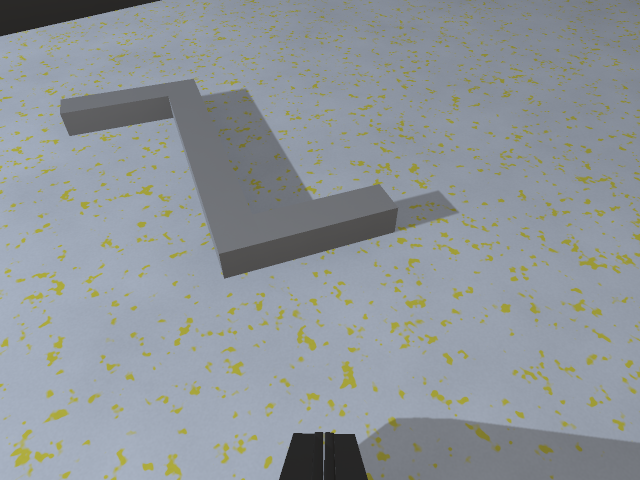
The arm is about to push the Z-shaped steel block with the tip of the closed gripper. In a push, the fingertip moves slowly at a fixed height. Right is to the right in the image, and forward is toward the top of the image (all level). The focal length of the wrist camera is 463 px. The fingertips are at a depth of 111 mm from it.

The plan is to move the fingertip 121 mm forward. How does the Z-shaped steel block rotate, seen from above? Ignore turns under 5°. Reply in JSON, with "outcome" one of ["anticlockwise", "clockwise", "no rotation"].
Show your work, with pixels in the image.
The push goes from (323, 461) to (322, 169).
In the image, it goes mostly up.
The center of mass is at (205, 157).
The push's line passes right of the center of mass.
Pushing up, right of the center of mass, turns it counterclockwise.
Answer: {"outcome": "anticlockwise"}
